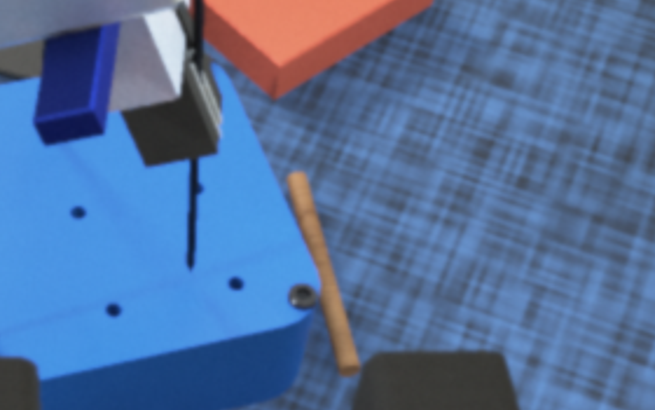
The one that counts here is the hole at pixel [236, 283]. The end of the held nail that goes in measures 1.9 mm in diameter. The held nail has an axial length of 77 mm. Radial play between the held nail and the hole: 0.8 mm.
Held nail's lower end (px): (190, 272)
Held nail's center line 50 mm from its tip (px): (196, 89)
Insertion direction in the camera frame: [0.00, 0.55, 0.84]
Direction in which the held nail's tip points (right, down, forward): [0.07, 0.60, 0.80]
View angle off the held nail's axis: 41°
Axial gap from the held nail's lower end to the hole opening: 2 mm
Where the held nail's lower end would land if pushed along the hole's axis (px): (189, 278)
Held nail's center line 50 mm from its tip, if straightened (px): (216, 102)
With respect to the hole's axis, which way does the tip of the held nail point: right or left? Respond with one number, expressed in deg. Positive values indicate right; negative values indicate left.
4
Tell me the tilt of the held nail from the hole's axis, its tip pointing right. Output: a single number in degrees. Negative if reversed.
4
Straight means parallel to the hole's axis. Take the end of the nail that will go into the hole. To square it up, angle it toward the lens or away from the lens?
Away from the lens
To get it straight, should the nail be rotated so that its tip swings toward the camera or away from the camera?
Away from the camera
